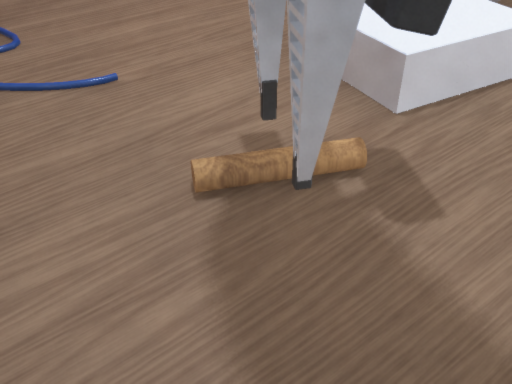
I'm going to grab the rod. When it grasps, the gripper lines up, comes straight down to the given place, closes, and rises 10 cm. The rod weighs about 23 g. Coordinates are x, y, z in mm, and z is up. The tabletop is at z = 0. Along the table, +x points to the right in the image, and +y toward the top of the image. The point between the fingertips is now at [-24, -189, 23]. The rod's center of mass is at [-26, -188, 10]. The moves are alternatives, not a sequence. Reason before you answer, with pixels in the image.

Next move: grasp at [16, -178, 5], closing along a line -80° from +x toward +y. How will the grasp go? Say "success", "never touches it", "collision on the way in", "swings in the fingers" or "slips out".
Open fingertips: [326, 134] and [359, 194]
Their height above the table: 5 mm
Way in: clear.
The fingers overlap it by 16 mm from their tips.
Width at the pads: 20 mm
Once gripped, the pads press on it head-on.
Weight: about 23 g
Center of mass: [279, 164], 43 mm horizontally from the middle of where it's gripped
The pads can hold that.
Answer: success

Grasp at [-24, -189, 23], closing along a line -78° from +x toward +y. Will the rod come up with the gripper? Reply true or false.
Open fingertips: [269, 120] and [299, 181]
Their height above the table: 23 mm
Way in: clear.
Between the pads: nothing. They close 3 mm short of it.
Answer: false

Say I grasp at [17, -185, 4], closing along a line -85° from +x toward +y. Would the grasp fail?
Open fingertips: [333, 140] and [357, 203]
Their height above the table: 4 mm
Way in: clear.
The fingers overlap it by 17 mm from their tips.
Width at the pads: 20 mm
Once gripped, the pads press on it about 5° from head-on.
Weight: about 23 g
Center of mass: [279, 164], 44 mm horizontally from the middle of where it's gripped
The pads can hold that.
Answer: No
